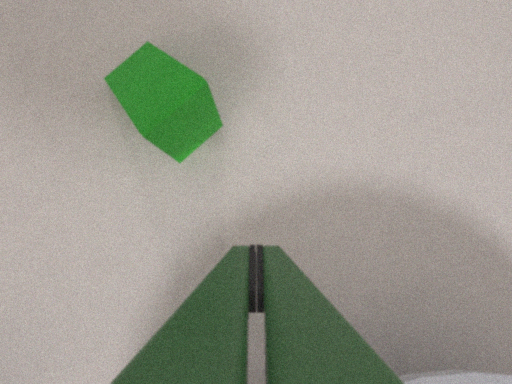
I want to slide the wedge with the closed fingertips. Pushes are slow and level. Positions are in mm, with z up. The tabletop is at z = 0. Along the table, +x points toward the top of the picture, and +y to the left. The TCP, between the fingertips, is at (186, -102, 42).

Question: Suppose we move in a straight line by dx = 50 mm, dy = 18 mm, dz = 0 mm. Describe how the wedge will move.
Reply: It slides, and turns counterclockwise by about 10° (seen from above).

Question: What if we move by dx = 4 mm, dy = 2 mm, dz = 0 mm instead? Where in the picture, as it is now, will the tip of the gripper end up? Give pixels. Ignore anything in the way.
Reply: (250, 241)

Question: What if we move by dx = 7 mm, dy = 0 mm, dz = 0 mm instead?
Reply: (256, 229)
